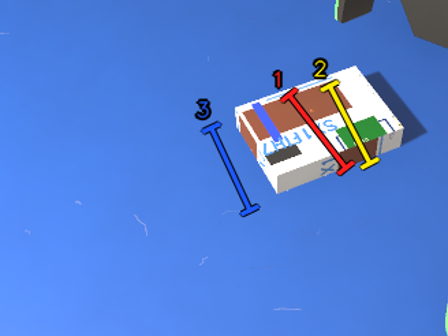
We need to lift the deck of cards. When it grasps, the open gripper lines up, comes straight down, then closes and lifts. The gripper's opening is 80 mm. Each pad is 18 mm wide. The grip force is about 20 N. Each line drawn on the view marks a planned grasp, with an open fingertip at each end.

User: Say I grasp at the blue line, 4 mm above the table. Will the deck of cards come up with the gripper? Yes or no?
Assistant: No
